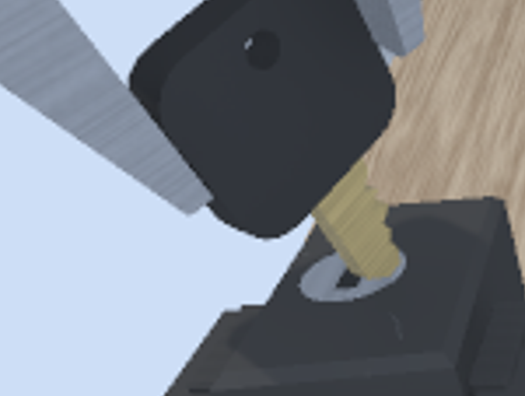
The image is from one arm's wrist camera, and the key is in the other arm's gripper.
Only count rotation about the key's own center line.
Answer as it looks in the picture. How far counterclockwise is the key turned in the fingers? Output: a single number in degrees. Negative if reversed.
11
